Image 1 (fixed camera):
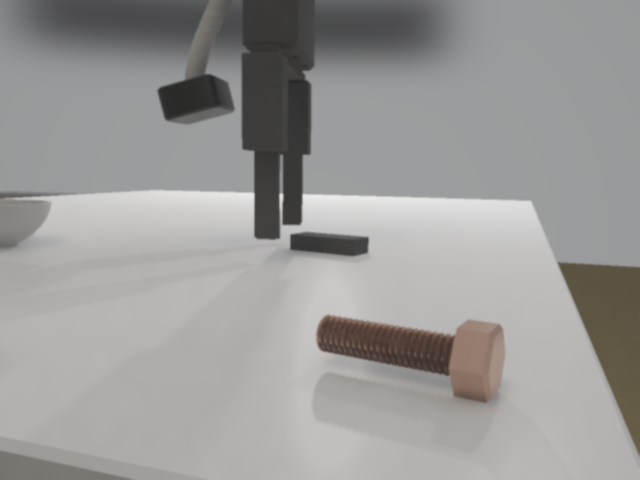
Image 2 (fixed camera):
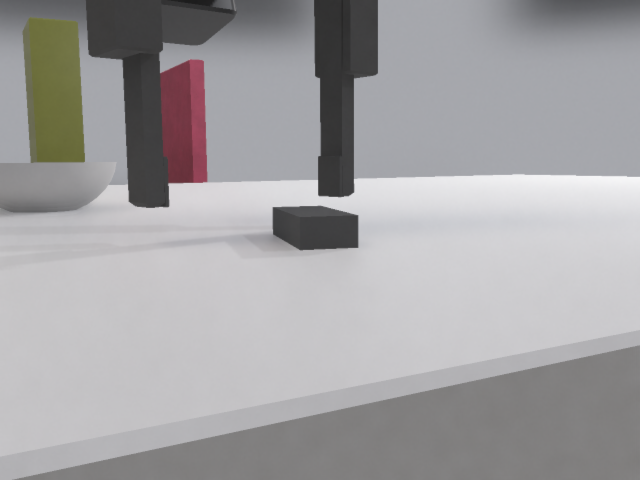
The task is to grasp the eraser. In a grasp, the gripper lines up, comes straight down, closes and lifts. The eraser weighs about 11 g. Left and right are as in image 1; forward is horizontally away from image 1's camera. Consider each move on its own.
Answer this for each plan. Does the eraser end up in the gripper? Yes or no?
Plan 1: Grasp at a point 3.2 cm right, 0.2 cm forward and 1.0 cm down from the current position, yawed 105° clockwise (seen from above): Yes
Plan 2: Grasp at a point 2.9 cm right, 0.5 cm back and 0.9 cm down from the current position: Yes
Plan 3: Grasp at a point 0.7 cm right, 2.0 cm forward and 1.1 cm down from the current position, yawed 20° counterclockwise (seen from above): No
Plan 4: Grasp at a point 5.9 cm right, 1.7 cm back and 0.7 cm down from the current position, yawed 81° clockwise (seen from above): No
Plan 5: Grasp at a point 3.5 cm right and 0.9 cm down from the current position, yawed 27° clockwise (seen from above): Yes
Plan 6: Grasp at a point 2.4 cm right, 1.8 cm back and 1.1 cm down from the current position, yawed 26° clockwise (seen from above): Yes
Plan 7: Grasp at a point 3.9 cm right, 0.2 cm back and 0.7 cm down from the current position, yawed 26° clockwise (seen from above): Yes
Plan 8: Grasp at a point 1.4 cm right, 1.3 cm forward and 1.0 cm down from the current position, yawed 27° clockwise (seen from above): Yes
